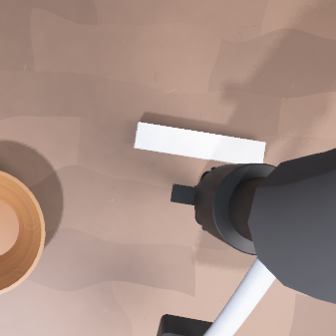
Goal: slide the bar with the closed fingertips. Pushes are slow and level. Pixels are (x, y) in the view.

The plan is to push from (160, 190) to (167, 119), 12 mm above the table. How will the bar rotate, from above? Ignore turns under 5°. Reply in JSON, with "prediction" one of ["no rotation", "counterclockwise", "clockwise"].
{"prediction": "clockwise"}
